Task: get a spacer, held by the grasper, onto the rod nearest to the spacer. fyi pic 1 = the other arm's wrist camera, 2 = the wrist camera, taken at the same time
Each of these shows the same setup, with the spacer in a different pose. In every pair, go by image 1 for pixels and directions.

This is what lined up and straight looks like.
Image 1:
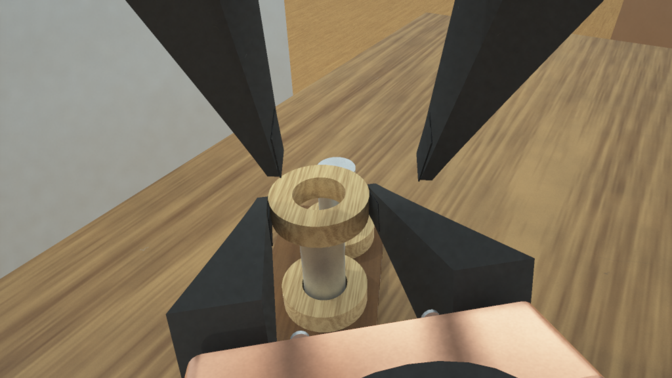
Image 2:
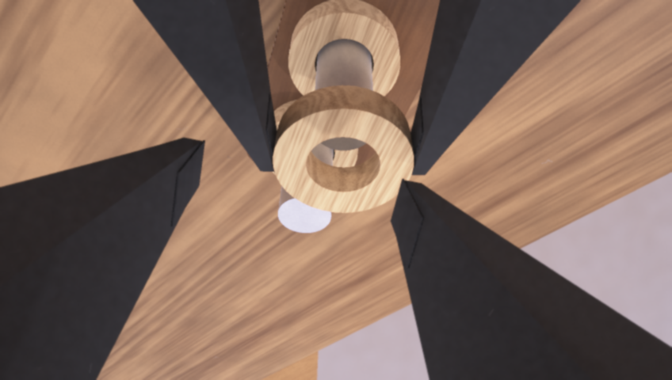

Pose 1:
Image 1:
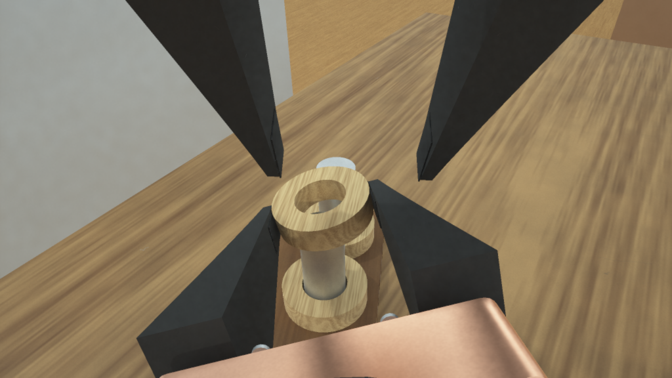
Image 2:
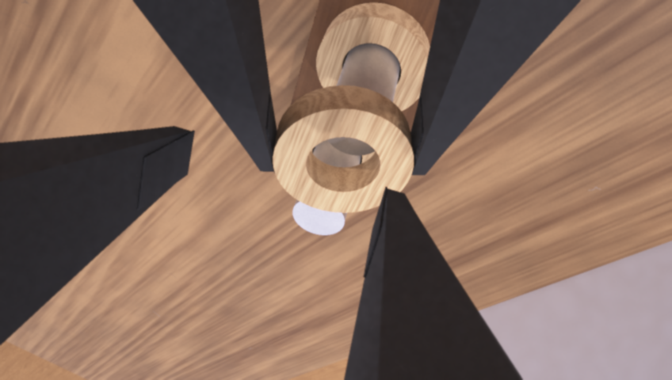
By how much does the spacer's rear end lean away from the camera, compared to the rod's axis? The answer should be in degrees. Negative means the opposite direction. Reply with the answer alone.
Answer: 0
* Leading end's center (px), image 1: (325, 216)

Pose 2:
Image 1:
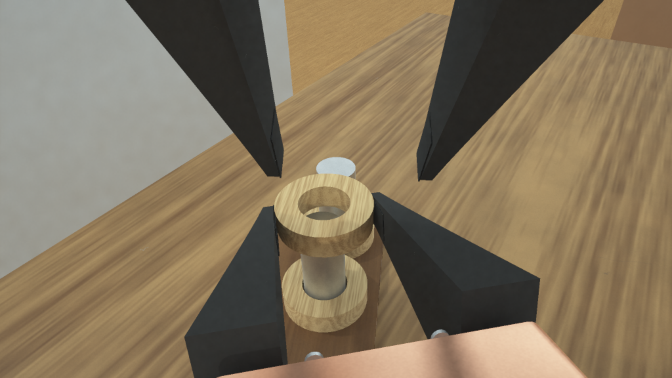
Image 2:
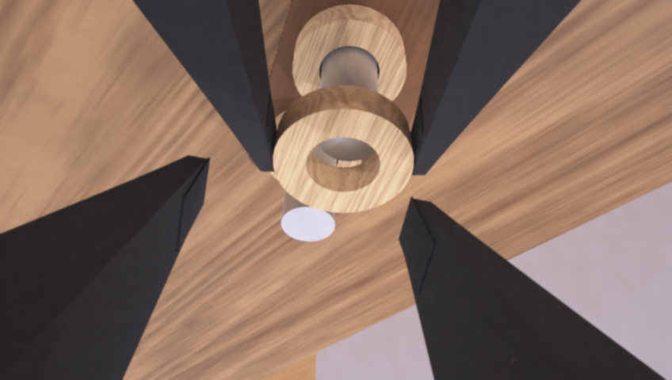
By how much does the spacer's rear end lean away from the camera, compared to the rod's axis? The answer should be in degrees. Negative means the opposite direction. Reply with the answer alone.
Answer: -1
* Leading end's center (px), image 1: (325, 222)
